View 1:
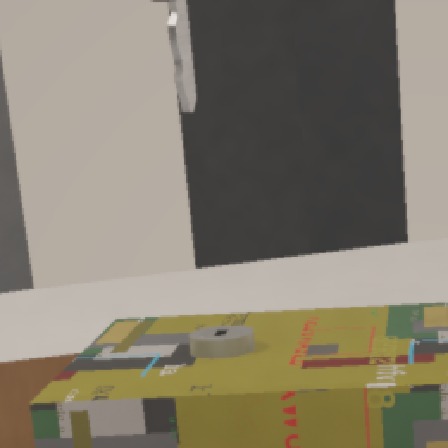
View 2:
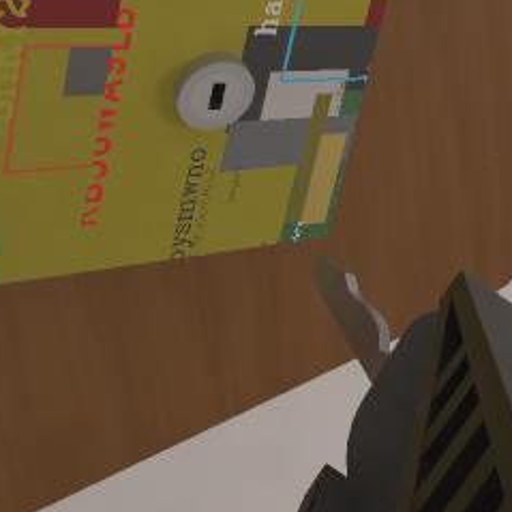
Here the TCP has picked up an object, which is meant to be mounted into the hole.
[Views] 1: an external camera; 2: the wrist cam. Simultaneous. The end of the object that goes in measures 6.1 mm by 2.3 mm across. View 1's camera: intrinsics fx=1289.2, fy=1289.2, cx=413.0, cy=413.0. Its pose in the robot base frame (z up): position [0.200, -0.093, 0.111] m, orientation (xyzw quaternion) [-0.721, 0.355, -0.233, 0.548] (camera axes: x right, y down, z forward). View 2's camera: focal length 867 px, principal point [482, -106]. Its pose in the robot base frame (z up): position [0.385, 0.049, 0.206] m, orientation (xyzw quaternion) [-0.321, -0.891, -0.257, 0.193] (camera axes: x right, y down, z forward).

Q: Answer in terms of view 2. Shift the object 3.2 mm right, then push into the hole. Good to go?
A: Not yet. That move goes the wrong way. Swing the object's rear end 3 deg away from the camera, pivoting on its tip. Roll it 23 deg counterclockwise, as seen from its rear end. Move the object 3.2 mm left. Then slide it straight in.

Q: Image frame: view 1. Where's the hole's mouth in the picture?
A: [221, 332]

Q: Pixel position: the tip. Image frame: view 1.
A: [187, 111]

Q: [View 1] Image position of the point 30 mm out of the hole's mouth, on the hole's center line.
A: [210, 220]

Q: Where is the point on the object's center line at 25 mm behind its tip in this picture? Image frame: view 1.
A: [176, 8]

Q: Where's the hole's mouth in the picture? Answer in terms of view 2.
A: [217, 96]

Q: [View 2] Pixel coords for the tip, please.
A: [322, 258]

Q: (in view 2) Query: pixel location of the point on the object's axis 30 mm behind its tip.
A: [398, 384]

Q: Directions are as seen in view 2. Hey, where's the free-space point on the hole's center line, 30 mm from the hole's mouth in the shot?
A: [257, 174]

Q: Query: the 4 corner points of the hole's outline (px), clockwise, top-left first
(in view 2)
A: [213, 83], [226, 82], [220, 109], [207, 109]

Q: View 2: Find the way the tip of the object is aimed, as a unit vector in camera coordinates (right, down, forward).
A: [-0.52, -0.28, 0.80]

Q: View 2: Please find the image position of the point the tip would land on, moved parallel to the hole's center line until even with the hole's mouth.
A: [230, 88]

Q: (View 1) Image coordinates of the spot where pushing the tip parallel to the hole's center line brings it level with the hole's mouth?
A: [210, 334]

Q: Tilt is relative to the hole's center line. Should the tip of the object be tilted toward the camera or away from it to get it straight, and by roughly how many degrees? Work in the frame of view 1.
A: Toward the camera, 3°

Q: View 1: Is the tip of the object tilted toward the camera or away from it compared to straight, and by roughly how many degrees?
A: Away from the camera, 3°
